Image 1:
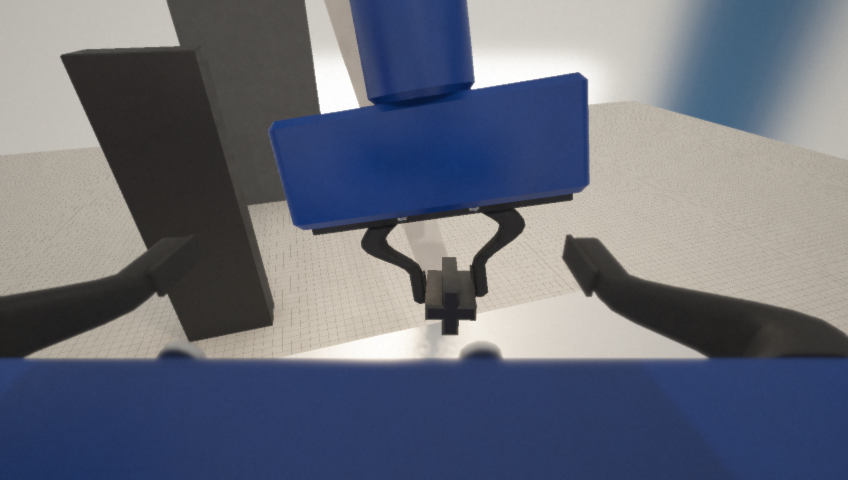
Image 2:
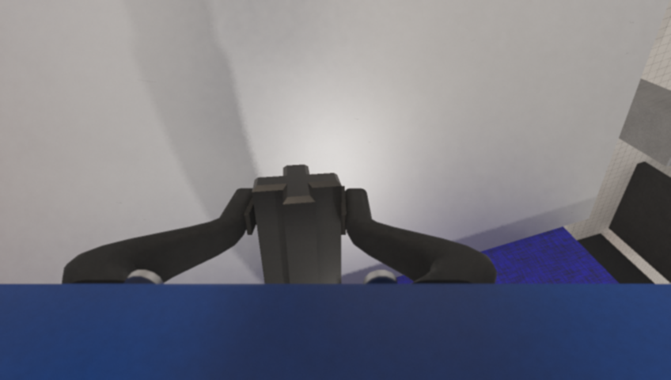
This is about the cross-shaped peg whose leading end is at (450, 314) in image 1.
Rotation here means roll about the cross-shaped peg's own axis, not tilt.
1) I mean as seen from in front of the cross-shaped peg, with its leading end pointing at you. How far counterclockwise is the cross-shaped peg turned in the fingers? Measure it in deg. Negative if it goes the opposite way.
-9
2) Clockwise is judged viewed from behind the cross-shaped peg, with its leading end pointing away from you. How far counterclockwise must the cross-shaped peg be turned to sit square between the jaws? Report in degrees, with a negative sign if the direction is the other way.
-9
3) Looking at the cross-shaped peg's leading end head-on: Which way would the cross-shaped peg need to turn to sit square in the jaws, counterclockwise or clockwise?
counterclockwise
